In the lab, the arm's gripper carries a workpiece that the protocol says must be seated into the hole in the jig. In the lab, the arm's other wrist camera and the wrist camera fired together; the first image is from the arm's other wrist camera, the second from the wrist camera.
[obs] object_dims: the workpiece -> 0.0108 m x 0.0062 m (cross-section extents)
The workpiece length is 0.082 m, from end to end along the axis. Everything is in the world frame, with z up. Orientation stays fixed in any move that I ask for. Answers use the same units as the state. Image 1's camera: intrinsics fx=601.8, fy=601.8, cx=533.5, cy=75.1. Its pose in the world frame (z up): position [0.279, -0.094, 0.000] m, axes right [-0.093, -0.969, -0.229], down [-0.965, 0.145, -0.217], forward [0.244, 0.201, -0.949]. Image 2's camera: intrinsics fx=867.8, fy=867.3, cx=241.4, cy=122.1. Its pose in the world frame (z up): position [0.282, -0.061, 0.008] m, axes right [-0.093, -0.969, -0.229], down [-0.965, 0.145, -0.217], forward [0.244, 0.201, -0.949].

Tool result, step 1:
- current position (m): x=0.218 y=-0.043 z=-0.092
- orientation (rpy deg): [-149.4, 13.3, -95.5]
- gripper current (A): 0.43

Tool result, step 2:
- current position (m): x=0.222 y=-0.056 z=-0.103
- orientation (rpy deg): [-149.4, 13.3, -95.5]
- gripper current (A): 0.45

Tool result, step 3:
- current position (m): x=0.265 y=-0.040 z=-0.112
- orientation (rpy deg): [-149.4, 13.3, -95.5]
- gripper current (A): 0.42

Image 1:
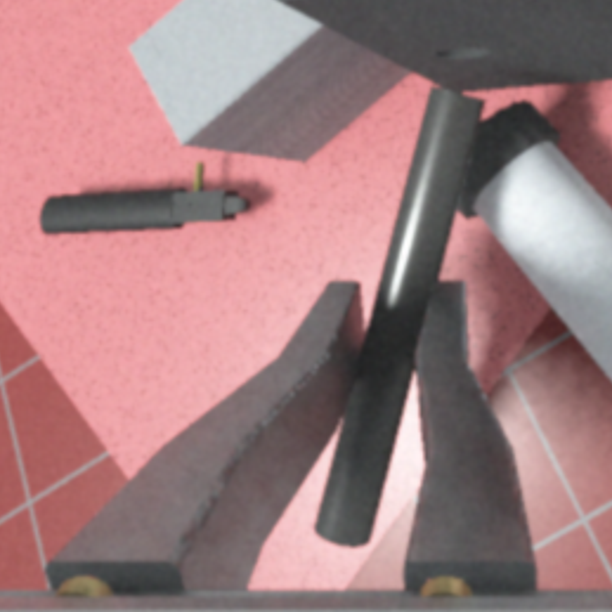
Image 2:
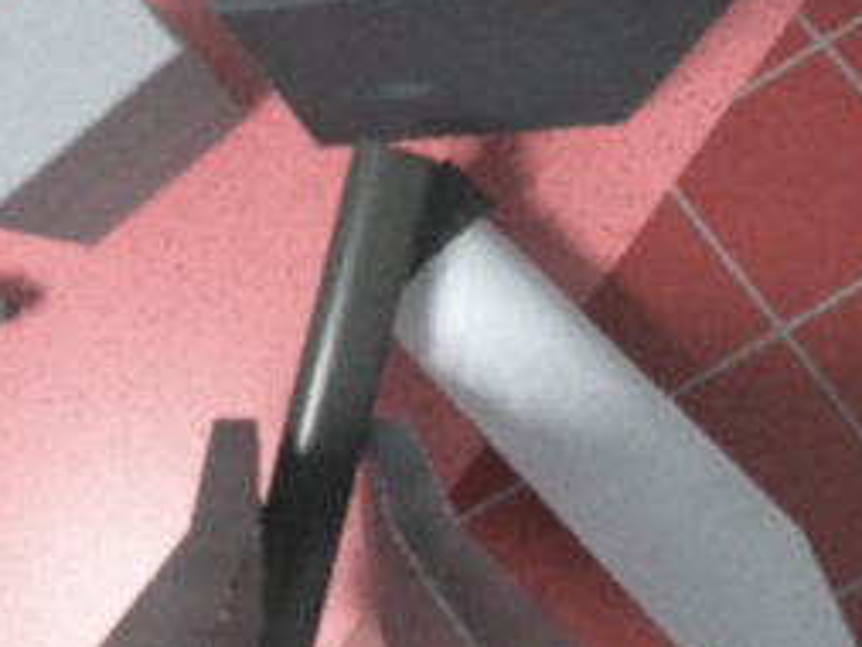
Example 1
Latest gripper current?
0.42 A
